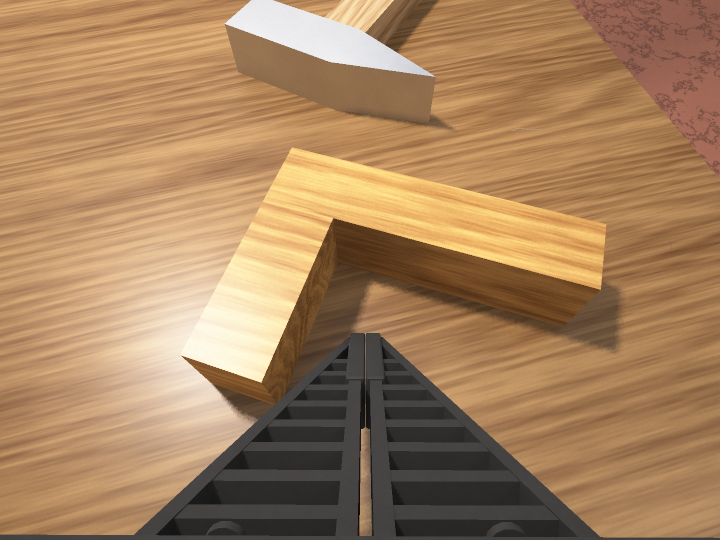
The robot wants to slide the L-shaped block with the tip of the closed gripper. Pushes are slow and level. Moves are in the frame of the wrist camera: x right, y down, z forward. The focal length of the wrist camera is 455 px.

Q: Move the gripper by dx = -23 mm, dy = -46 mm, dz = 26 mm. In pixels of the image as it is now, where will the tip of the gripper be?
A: (308, 232)

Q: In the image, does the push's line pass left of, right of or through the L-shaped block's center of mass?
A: Left of it

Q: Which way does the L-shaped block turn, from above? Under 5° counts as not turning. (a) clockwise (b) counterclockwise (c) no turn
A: a

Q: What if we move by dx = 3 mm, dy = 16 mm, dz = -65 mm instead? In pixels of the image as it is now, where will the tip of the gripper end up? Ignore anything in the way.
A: (383, 481)

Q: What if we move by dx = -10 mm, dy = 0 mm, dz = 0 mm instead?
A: (338, 353)

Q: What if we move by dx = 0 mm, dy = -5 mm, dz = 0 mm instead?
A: (365, 338)

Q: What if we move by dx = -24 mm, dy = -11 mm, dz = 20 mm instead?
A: (306, 316)

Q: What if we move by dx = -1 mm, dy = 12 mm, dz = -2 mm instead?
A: (362, 388)

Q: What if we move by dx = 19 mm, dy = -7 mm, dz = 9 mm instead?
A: (415, 330)
